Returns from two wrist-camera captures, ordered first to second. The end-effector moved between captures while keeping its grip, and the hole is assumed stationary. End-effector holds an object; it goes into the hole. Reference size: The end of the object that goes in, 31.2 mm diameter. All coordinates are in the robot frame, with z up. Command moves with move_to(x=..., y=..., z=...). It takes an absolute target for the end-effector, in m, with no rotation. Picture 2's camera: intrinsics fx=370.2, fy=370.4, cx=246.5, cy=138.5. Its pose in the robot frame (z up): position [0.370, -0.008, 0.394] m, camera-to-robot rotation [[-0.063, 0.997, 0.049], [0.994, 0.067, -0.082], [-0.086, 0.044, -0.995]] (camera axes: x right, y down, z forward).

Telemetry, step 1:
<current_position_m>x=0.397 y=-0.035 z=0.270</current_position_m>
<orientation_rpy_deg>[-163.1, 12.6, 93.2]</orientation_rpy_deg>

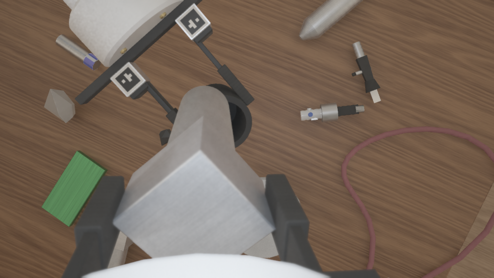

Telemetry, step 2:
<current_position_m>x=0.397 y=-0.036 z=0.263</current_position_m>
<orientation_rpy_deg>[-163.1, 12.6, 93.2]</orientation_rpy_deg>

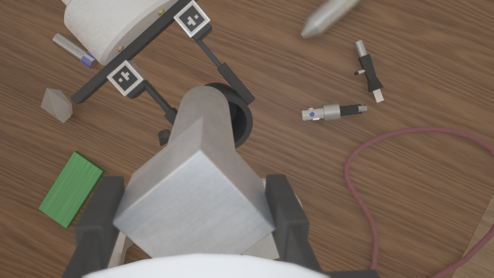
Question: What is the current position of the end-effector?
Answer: x=0.397 y=-0.036 z=0.263

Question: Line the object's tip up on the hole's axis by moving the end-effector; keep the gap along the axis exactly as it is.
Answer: move_to(x=0.407, y=-0.024, z=0.256)

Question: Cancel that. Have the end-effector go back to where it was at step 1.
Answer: move_to(x=0.397, y=-0.035, z=0.270)

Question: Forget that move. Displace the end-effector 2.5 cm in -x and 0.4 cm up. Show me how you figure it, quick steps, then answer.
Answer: Now at x=0.397 y=-0.036 z=0.263
Move by x=-0.025 y=0.000 z=0.004
x: 0.397 - 0.025 = 0.372
y: -0.036 + 0.000 = -0.036
z: 0.263 + 0.004 = 0.267
So: move_to(x=0.372, y=-0.036, z=0.267)
